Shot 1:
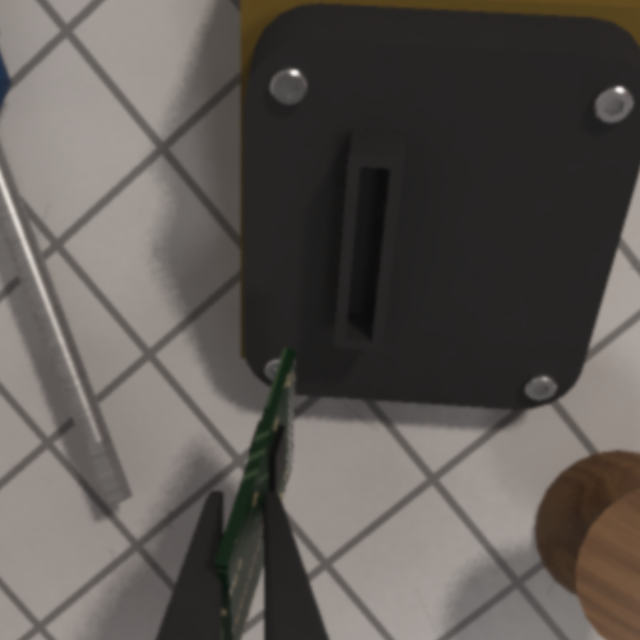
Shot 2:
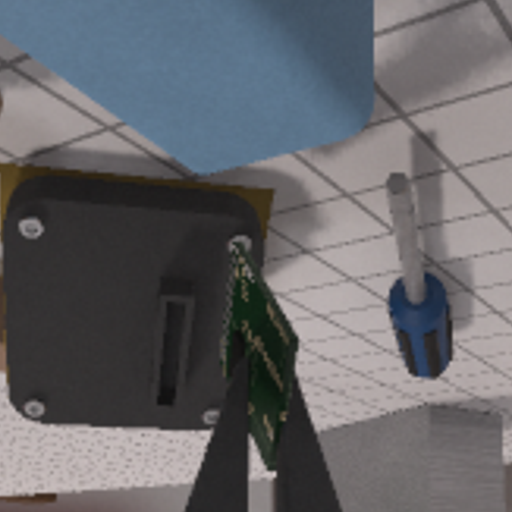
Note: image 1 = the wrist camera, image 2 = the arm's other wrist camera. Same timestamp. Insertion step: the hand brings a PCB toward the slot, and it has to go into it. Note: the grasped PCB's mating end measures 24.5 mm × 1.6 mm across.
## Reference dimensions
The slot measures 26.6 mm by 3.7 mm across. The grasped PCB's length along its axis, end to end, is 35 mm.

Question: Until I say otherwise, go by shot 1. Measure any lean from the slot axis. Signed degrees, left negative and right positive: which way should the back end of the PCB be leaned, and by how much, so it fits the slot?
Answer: +8.8°
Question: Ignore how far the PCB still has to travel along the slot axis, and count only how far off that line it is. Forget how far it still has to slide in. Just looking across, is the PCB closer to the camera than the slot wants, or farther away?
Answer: farther away
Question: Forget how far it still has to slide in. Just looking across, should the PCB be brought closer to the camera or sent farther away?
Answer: closer
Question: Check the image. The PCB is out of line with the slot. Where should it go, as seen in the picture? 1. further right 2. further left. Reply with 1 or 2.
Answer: 1
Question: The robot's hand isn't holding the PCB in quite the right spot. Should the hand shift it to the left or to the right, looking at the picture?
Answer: It should shift it to the right.
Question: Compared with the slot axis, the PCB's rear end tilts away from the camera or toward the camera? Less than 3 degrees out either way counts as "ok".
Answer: away
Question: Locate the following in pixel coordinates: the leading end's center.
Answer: (288, 409)
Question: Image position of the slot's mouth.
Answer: (366, 259)
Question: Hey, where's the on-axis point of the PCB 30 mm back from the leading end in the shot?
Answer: (234, 587)
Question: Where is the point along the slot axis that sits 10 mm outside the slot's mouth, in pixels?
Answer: (364, 307)
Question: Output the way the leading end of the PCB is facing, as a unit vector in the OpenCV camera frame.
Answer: [0.24, -0.82, 0.52]
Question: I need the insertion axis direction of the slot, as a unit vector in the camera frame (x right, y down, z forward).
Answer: [0.09, -0.76, 0.64]
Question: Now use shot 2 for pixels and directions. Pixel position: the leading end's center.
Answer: (229, 303)
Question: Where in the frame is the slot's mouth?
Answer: (170, 356)
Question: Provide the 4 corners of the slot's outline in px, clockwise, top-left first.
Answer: (167, 301), (186, 303), (174, 406), (156, 405)
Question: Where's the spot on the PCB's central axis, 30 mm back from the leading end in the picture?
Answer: (275, 393)
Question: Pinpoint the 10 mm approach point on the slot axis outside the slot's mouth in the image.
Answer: (172, 388)
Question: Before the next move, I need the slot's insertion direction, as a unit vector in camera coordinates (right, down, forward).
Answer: [-0.11, -0.67, 0.73]
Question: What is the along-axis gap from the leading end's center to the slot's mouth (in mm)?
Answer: 8 mm
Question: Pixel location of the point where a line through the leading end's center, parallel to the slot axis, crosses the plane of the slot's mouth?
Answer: (226, 278)
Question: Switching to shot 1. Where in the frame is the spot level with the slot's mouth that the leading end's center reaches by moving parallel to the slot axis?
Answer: (293, 370)
